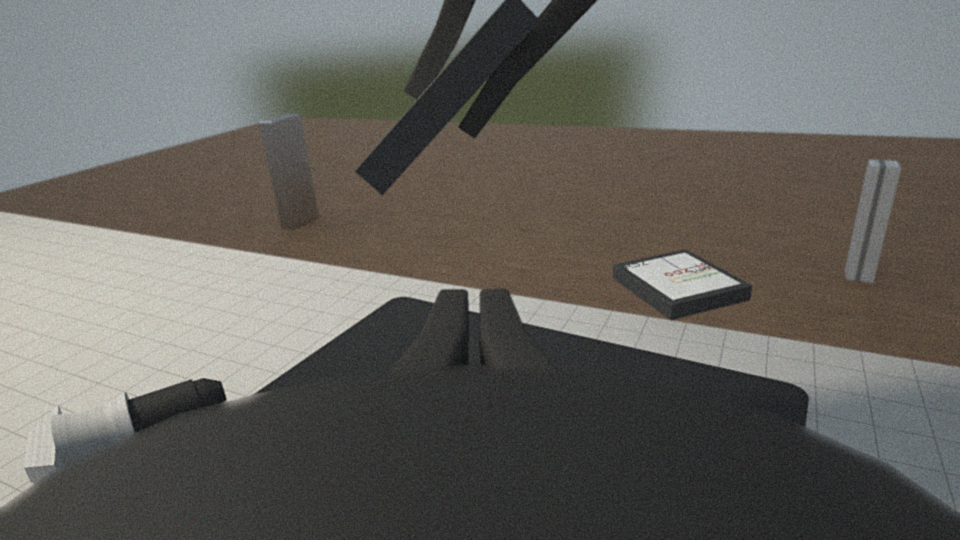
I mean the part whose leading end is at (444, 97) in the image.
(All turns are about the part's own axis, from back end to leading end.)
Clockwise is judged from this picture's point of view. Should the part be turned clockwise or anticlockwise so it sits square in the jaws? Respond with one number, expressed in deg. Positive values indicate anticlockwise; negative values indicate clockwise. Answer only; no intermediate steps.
+10
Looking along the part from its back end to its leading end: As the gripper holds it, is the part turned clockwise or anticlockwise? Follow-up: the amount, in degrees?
10° anticlockwise
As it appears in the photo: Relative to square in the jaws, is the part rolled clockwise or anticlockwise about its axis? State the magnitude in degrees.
10° clockwise
